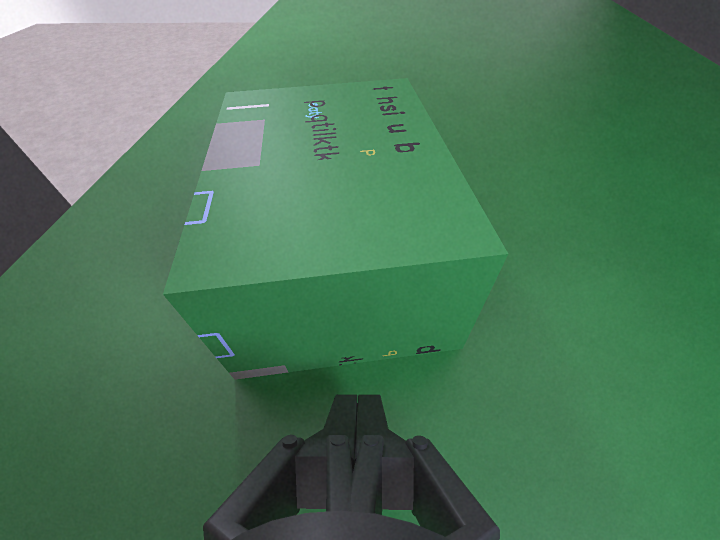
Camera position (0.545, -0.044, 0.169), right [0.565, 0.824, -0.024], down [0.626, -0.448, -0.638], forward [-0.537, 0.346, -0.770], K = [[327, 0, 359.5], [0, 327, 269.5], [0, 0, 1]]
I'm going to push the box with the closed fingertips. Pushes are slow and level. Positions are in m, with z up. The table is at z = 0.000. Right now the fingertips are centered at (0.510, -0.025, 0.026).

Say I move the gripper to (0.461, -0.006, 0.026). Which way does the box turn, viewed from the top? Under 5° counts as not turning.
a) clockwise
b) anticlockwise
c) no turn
c

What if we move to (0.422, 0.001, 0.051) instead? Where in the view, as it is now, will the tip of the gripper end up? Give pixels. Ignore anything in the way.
(303, 227)

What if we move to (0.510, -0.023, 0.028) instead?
(362, 409)
